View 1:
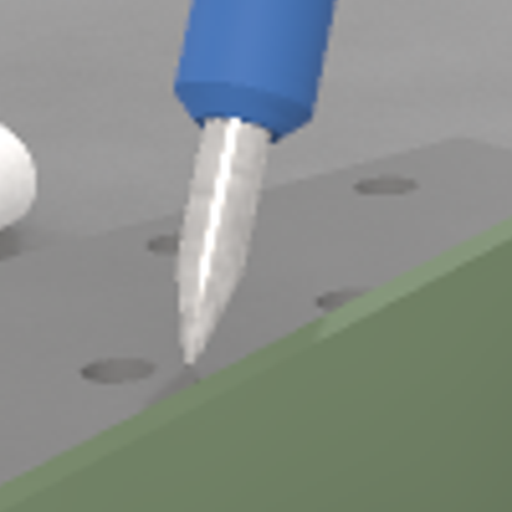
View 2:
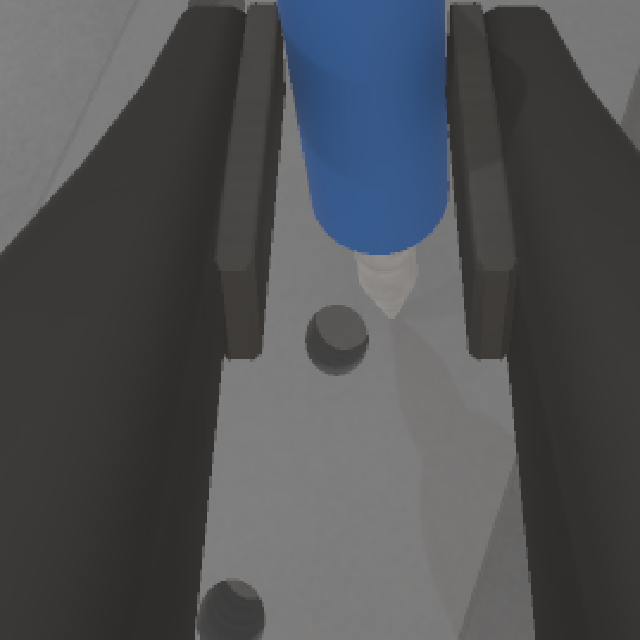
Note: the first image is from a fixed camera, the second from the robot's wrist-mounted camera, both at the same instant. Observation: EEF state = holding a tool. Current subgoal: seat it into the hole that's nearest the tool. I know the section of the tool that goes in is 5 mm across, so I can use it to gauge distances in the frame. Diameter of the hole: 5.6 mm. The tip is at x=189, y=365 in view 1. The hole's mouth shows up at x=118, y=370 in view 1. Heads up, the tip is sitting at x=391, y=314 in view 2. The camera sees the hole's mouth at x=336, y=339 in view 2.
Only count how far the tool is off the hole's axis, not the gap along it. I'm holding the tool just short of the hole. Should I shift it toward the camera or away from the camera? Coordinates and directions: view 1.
I should shift it away from the camera.
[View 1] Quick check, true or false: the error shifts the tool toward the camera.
True
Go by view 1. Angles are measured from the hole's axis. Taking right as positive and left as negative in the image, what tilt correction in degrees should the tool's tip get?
15°
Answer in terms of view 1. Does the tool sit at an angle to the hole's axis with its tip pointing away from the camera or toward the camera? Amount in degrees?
toward, 30°
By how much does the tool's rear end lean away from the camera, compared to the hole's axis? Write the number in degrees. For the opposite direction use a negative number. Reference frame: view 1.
30
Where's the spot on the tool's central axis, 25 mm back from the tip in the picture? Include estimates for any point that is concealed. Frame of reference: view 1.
x=255, y=41
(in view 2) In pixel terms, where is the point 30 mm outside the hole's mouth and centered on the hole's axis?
x=306, y=423
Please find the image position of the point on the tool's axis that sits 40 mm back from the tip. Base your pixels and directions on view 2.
x=362, y=15
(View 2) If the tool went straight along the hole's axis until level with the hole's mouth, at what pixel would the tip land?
x=391, y=314
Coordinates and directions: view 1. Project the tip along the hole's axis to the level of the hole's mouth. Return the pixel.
x=189, y=369
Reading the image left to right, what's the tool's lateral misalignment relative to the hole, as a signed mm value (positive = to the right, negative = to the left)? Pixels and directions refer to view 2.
+4.9 mm
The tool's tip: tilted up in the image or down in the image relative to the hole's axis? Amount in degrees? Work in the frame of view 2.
down, 33°
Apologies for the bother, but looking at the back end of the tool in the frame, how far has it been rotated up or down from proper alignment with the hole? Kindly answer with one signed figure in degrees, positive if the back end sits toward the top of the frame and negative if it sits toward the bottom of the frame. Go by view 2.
+33°
